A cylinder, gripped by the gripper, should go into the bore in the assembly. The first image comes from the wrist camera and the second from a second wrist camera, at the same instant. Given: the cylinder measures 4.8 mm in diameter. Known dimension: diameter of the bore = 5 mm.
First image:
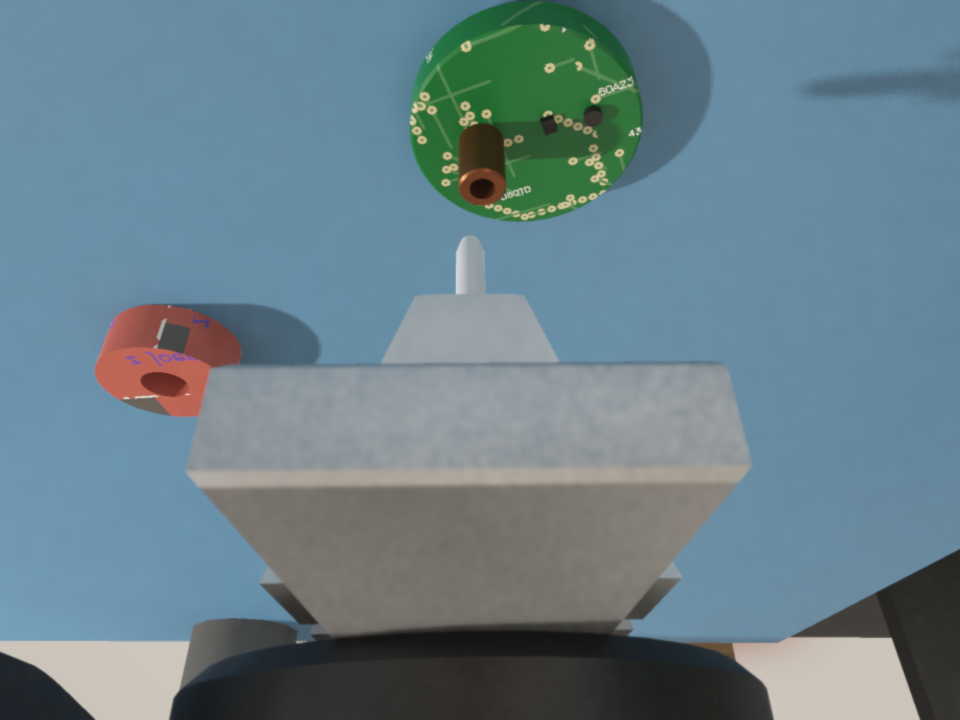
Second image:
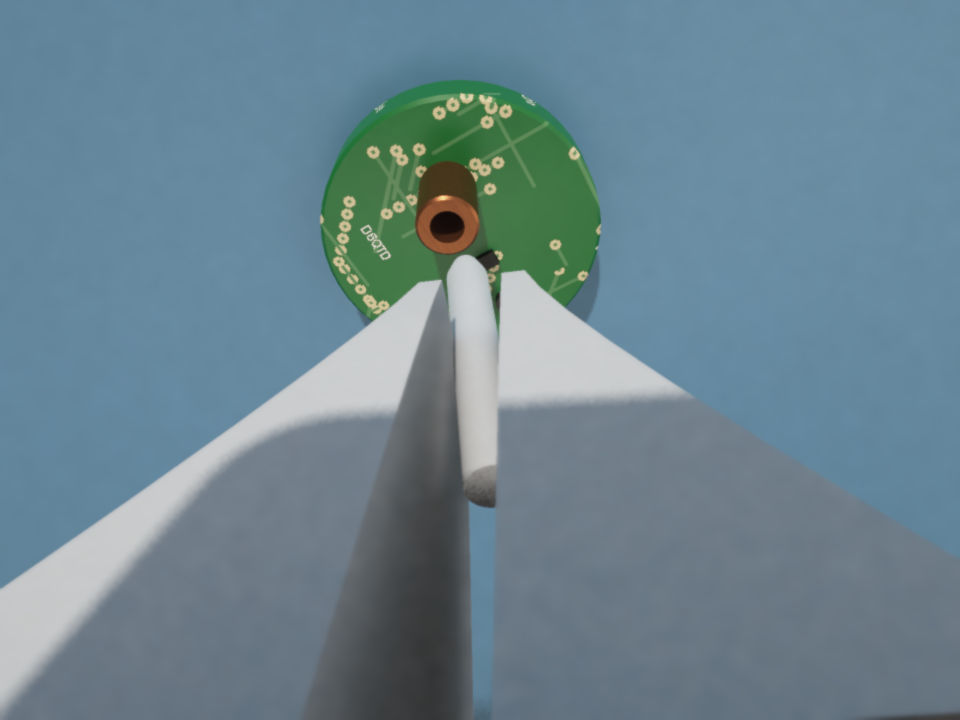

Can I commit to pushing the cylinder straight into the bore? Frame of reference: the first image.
Not yet. Tilt the cylinder's tail end 3° to the far side, pivoting on its tip. Move the cylinder 2.4 mm right and 2.8 mm to the far side. Then guide it straight in.
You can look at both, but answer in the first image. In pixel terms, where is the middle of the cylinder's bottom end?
[470, 242]
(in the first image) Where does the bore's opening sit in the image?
[482, 189]
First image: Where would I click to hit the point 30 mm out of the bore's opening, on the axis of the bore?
[485, 312]
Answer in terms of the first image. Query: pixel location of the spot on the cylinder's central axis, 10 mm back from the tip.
[470, 284]
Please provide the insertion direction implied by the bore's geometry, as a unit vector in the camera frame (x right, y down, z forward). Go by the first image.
[-0.02, -0.81, 0.58]
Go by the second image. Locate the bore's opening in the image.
[447, 227]
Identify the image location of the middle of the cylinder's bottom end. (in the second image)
[465, 266]
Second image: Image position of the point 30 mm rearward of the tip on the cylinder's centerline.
[487, 437]
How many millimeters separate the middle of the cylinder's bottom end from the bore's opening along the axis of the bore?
16.7 mm
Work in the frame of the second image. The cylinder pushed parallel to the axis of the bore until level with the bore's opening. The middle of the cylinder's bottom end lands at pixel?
[463, 209]
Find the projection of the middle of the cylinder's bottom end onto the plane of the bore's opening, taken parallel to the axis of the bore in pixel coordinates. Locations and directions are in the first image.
[469, 177]
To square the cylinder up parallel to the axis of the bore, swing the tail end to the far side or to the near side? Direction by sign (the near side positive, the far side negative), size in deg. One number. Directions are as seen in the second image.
0
